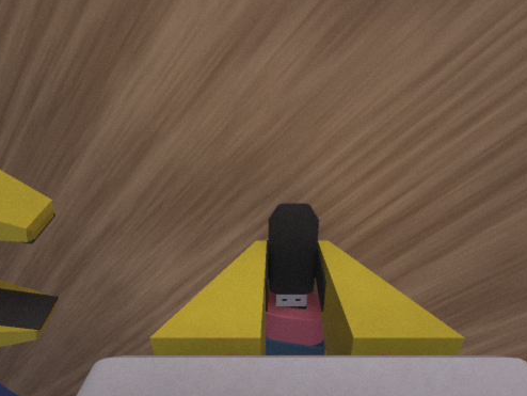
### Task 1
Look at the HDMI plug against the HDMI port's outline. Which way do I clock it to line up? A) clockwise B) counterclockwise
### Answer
A
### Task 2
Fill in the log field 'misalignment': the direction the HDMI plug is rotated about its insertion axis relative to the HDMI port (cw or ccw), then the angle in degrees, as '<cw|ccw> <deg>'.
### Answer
ccw 12
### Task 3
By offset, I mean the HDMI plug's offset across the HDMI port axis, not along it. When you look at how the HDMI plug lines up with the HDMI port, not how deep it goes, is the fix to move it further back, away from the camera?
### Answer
Yes
